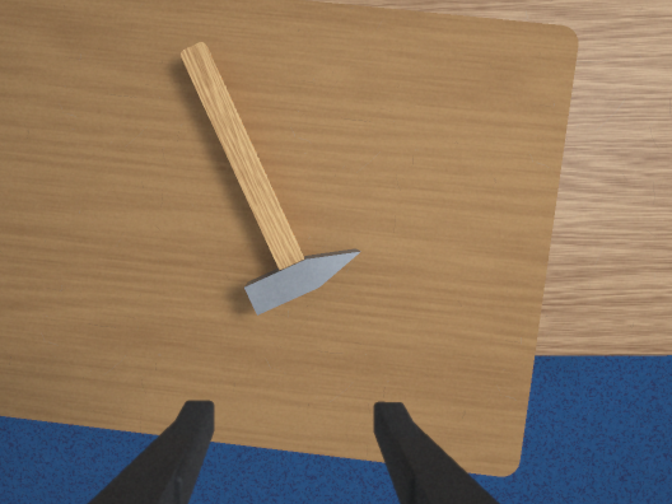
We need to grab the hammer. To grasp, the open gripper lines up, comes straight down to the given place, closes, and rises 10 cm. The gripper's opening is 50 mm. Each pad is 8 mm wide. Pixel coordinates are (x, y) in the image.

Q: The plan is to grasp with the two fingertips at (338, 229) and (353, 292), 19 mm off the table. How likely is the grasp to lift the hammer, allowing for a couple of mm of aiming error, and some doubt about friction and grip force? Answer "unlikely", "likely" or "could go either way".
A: could go either way
